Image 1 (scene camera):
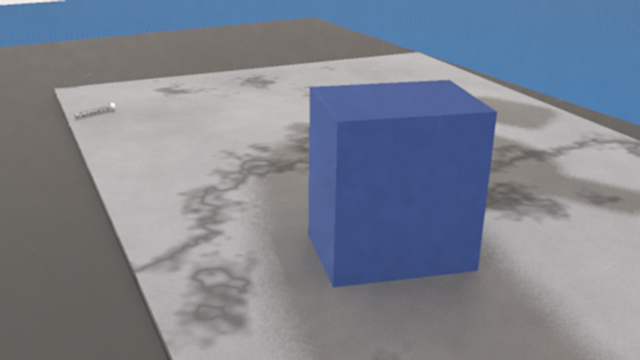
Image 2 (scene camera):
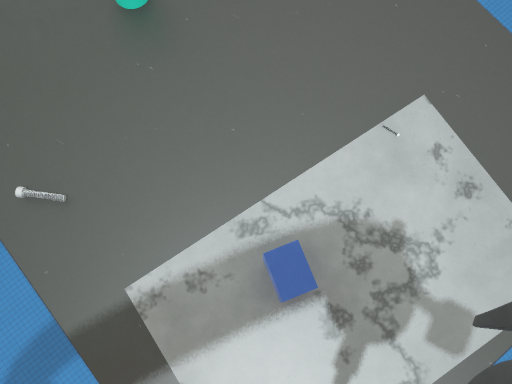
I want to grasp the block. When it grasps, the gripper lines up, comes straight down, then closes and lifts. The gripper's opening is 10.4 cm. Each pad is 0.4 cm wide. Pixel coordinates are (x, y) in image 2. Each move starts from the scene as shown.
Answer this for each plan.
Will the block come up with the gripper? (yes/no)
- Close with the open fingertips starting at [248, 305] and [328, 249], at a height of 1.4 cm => yes
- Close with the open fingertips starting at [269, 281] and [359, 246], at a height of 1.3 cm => yes
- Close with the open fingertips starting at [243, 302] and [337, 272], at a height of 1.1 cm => yes
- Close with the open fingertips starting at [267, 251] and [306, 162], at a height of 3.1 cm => no
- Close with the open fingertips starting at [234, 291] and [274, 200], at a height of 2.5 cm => no
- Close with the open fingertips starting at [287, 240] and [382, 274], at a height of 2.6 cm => no
